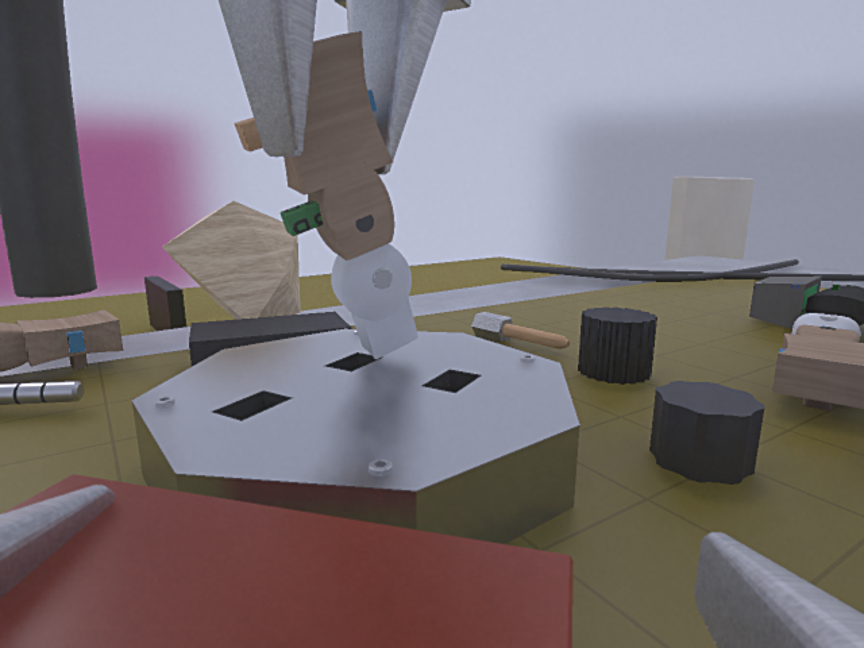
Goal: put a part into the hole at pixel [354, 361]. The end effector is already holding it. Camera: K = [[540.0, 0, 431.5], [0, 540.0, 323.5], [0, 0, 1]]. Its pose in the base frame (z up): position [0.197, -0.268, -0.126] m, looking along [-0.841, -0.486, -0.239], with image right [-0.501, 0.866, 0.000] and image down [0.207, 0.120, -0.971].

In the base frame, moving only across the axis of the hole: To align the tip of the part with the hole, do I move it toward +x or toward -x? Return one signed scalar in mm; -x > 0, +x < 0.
-11.9
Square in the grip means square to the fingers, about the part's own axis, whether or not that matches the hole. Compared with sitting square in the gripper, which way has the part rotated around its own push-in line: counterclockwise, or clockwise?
It has rotated clockwise, by 31 degrees.
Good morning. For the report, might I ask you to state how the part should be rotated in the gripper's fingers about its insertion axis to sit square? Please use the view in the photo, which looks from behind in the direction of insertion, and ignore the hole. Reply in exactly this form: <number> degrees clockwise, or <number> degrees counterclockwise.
31 degrees counterclockwise
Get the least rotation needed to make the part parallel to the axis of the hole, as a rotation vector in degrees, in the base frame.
[-1, -21, 0]
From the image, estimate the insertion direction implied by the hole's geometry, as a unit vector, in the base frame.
[0.00, 0.00, -1.00]
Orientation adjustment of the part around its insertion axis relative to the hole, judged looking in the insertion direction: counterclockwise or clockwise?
counterclockwise
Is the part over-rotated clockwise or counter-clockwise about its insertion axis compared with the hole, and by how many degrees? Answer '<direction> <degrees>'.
clockwise 30
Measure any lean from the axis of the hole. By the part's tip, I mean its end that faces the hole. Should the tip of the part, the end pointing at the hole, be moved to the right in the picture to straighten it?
No
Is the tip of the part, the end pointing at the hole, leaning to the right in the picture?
Yes
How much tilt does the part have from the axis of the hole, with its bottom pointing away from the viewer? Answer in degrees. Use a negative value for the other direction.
16
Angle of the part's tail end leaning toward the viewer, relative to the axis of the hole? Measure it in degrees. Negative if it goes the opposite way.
16
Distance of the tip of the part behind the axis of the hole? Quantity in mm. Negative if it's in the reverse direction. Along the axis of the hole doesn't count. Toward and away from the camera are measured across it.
7.0
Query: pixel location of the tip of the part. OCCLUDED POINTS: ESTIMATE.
(390, 343)
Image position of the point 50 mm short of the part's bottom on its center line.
(342, 181)
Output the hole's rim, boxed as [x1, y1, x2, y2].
[323, 352, 384, 371]
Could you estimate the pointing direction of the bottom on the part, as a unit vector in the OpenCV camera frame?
[0.20, 0.83, 0.51]
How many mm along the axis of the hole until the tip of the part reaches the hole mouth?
3.1 mm
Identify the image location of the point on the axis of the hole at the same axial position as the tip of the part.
(354, 351)
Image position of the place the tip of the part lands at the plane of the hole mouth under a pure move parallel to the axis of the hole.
(390, 353)
